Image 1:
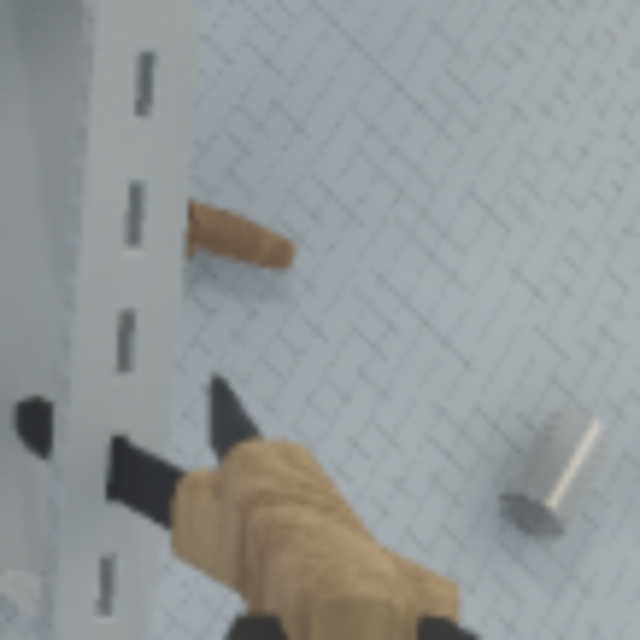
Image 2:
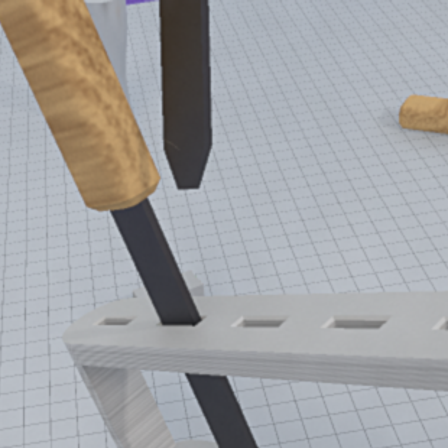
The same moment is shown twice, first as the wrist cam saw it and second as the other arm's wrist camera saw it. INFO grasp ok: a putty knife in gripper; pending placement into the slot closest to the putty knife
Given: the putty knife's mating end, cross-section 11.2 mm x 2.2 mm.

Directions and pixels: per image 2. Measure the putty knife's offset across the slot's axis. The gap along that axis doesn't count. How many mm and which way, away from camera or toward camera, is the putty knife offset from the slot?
3 mm away from the camera.

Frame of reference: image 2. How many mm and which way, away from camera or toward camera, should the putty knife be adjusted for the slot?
3 mm toward the camera.

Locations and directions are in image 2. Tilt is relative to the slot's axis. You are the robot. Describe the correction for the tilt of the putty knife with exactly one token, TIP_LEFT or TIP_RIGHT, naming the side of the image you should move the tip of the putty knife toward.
TIP_RIGHT

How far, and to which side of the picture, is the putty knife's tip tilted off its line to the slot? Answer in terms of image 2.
21° to the left

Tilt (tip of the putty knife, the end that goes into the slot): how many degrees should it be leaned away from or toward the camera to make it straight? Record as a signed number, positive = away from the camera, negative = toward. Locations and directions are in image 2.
16°

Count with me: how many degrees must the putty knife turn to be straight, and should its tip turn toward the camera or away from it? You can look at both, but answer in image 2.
16 degrees, away from the camera.

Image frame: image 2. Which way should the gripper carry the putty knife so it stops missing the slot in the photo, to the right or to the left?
It should carry it to the right.

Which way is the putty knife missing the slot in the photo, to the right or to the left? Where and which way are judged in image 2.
It's missing it to the left.
